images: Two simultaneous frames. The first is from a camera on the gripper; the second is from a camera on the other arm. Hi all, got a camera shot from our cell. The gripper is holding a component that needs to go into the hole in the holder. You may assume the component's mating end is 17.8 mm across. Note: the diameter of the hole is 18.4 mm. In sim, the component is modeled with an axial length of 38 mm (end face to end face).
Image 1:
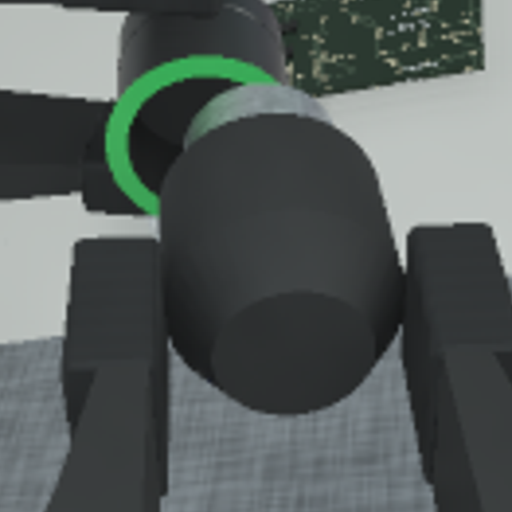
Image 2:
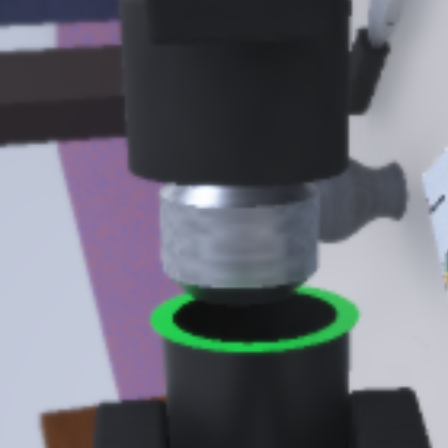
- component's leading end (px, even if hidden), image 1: [258, 138]
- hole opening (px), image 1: [206, 145]
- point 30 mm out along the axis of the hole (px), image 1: [215, 305]
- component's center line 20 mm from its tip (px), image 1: [275, 242]
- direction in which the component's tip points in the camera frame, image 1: [-0.11, -0.65, 0.75]
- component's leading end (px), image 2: [241, 289]
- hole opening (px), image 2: [255, 314]
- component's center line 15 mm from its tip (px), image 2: [238, 157]
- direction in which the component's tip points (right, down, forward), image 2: [0.00, 0.90, 0.43]
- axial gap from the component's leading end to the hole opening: 1.0 mm
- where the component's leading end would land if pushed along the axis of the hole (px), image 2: [241, 298]
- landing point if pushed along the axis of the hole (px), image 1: [258, 134]
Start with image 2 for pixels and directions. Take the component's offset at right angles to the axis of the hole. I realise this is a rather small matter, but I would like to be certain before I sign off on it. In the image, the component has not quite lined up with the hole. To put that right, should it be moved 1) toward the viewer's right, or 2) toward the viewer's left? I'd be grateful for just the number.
1
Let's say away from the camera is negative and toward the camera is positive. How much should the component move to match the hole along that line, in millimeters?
+6.1 mm
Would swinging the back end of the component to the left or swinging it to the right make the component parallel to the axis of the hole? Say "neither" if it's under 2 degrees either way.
neither
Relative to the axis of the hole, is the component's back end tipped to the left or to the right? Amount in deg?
1 degree right
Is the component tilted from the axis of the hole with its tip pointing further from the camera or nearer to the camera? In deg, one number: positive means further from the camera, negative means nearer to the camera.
-2
